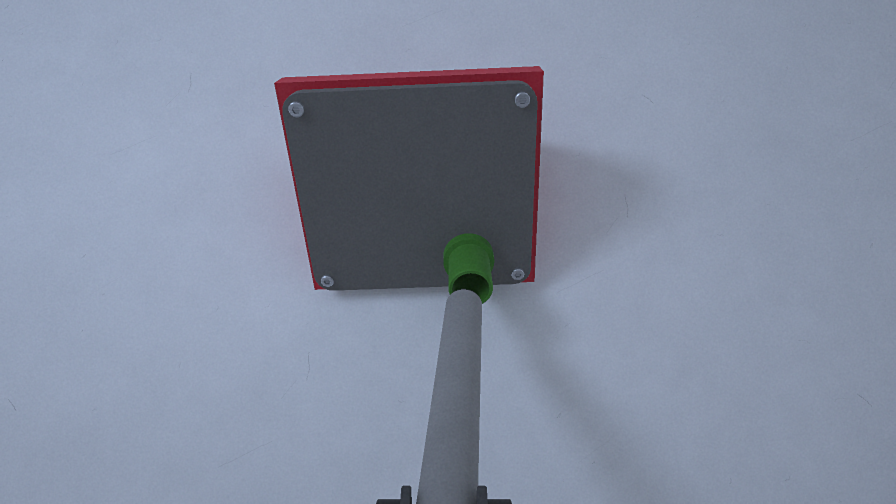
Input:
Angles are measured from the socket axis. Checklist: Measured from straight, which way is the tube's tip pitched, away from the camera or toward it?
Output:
The tip is pitched 5° away from the camera.
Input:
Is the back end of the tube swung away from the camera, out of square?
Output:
No
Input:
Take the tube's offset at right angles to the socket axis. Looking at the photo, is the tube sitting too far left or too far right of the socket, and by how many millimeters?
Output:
Too far left, 2.8 mm
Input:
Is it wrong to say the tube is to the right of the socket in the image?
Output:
Yes
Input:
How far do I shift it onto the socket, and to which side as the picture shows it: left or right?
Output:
2.8 mm to the right
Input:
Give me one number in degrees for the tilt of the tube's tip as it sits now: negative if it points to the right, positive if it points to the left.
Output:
-4°
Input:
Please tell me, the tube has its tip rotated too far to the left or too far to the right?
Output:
Too far to the right.
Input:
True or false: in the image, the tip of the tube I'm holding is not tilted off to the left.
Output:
True
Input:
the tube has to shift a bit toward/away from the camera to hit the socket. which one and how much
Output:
toward, 4.2 mm
